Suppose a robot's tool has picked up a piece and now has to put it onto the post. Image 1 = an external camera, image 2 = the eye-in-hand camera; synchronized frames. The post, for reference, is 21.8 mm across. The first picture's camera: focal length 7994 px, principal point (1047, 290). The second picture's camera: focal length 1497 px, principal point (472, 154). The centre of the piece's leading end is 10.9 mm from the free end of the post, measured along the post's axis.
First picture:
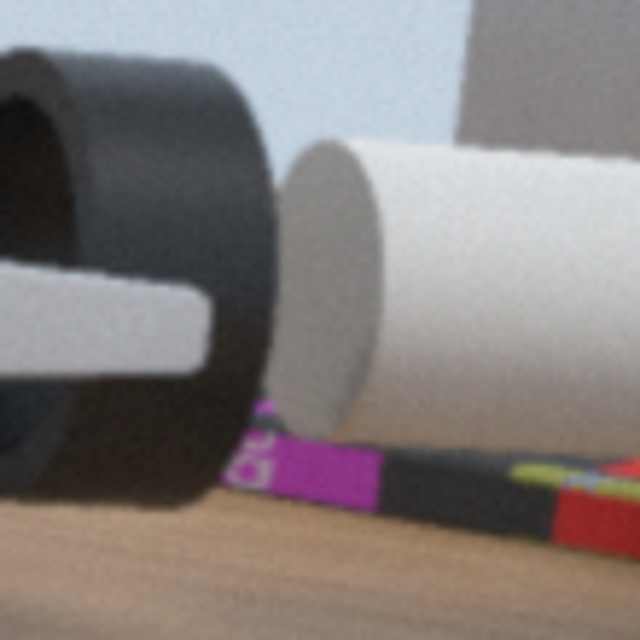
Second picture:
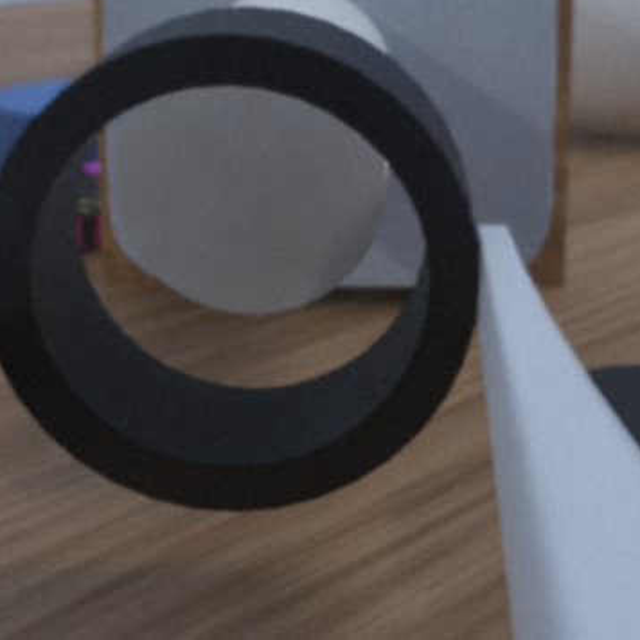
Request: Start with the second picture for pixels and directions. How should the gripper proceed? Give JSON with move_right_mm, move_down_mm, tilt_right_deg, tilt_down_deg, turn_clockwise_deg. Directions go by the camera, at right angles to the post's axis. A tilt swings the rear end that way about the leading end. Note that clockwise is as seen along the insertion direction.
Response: {"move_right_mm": -1.2, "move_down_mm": -0.3, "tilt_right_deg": 0, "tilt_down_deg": 0, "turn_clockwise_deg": 0}
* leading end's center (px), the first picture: (186, 286)
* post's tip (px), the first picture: (319, 288)
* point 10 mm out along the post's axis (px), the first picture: (192, 280)
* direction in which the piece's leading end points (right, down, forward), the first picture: [0.86, 0.06, 0.50]
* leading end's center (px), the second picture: (252, 224)
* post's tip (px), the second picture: (251, 185)
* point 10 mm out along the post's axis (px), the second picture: (237, 217)
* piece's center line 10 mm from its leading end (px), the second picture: (237, 264)
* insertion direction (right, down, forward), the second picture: [-0.04, -0.22, 0.97]
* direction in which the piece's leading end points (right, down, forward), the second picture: [-0.04, -0.22, 0.97]
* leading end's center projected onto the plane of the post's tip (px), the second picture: (266, 188)
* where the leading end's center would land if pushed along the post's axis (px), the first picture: (325, 295)
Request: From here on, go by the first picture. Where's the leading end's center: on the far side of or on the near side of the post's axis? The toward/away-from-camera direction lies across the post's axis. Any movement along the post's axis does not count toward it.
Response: near side
